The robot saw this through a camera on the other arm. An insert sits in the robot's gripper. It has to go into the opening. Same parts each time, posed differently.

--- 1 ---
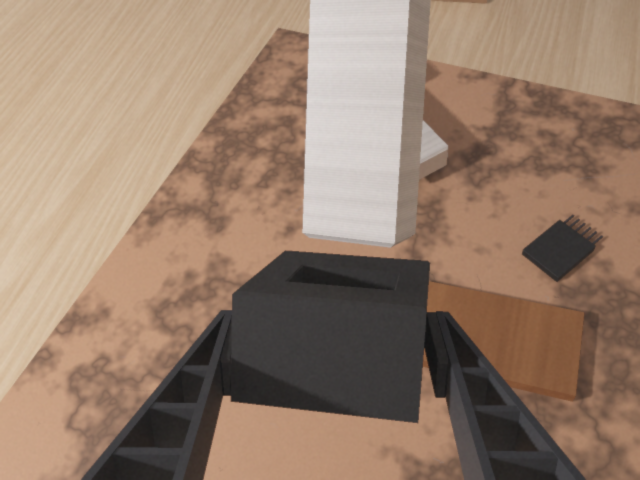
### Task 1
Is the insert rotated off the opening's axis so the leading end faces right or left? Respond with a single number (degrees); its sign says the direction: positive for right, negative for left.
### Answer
0.0

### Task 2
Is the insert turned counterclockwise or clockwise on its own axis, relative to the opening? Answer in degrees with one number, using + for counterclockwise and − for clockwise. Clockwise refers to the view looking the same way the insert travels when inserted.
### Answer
-14.4

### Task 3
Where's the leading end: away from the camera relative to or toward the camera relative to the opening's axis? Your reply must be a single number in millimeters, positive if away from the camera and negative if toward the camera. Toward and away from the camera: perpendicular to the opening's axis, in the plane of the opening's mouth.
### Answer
-4.4

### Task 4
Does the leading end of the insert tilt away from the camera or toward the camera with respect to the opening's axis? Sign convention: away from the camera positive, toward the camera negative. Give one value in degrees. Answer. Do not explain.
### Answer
0.0

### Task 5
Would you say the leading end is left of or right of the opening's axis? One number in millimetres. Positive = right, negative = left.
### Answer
2.8

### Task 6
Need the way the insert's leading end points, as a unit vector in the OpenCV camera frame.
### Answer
[-0.04, 0.98, 0.19]

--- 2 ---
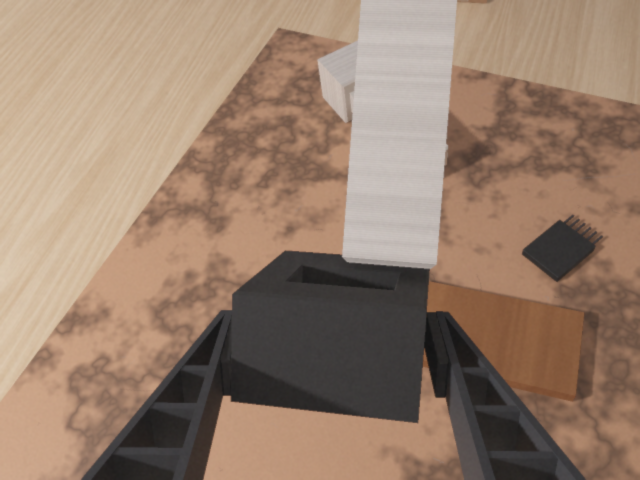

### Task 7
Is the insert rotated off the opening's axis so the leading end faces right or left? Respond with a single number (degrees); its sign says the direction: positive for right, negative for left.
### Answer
-1.2

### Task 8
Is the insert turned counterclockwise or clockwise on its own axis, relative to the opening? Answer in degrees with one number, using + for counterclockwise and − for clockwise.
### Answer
1.5

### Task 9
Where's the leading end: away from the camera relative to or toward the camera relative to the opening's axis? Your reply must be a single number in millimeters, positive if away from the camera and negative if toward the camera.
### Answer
3.3

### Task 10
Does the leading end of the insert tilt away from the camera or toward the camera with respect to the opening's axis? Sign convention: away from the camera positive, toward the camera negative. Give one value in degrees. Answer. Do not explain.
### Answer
-9.3

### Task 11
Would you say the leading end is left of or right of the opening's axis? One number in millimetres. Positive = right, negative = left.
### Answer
10.1

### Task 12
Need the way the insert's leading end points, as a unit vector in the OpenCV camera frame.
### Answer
[-0.07, 1.00, 0.03]

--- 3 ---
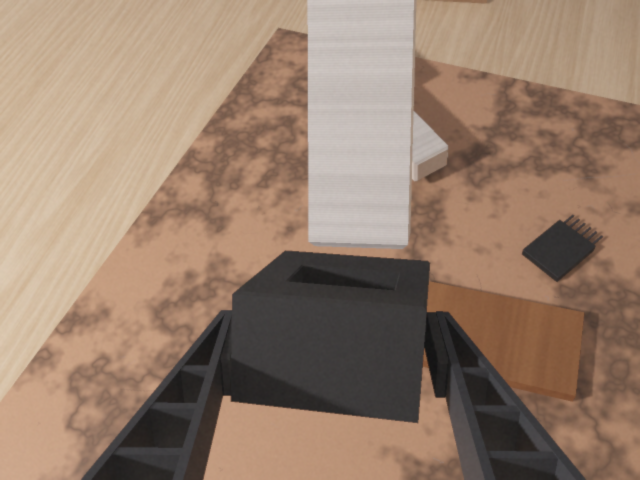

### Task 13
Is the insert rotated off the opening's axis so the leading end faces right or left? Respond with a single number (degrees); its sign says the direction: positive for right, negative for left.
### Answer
2.2

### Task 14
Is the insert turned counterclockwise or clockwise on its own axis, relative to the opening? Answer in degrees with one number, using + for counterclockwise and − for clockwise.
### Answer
0.5

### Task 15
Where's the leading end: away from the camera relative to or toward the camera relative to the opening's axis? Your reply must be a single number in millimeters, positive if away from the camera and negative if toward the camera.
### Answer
-4.0

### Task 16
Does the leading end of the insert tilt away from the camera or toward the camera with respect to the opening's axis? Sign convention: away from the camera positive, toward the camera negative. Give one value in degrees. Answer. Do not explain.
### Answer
0.6

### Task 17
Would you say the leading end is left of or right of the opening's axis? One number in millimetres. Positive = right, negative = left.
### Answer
3.2

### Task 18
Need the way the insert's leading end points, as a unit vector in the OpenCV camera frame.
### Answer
[0.00, 0.98, 0.20]

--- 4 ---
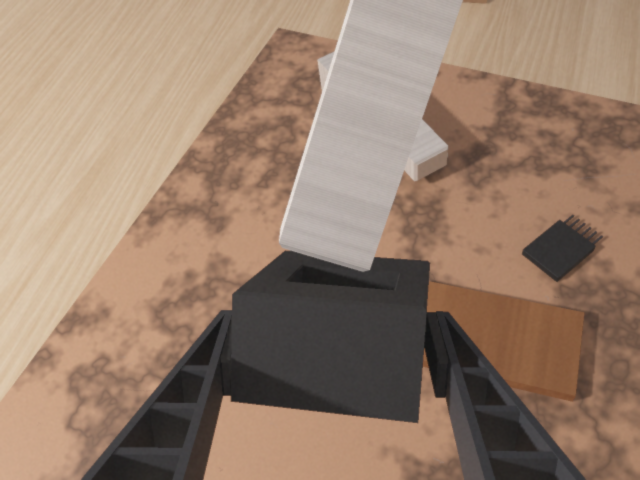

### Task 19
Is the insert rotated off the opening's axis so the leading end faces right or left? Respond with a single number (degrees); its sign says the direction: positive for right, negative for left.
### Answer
-15.3

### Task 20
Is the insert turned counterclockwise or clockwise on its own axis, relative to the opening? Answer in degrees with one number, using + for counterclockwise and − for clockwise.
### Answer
12.6

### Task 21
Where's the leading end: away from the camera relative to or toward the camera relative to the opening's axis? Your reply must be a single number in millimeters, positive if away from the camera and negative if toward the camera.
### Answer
1.1

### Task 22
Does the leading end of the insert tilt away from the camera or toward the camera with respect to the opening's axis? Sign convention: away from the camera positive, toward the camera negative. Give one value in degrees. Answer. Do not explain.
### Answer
2.5

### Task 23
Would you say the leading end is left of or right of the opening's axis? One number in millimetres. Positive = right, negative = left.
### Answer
-5.6

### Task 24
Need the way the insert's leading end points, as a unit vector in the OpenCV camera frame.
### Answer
[-0.30, 0.93, 0.23]
